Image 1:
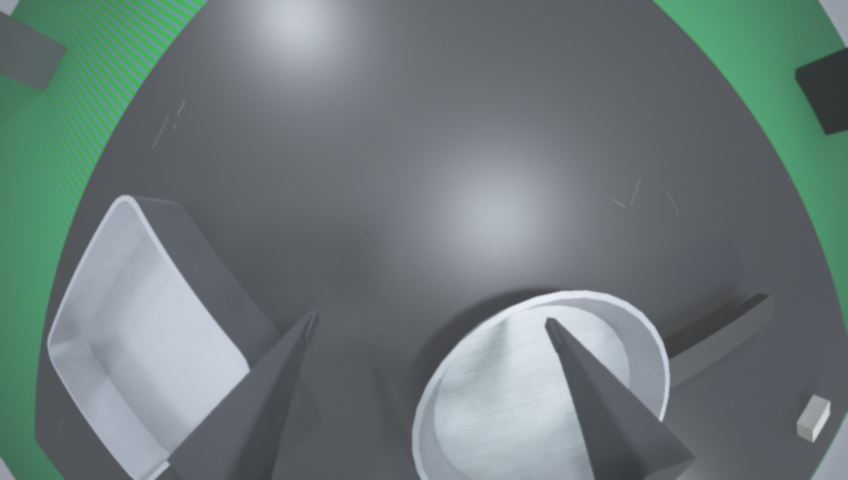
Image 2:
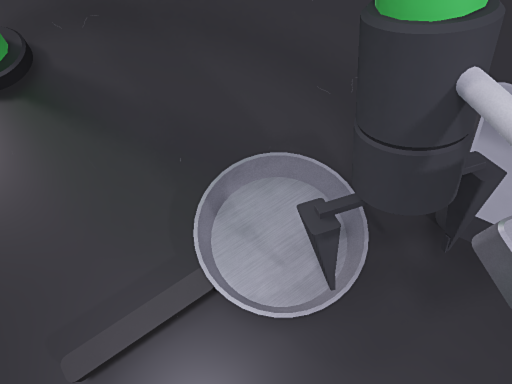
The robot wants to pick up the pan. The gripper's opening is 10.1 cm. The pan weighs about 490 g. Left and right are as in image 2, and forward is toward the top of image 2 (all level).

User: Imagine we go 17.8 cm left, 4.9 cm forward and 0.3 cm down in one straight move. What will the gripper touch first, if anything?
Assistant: Nothing
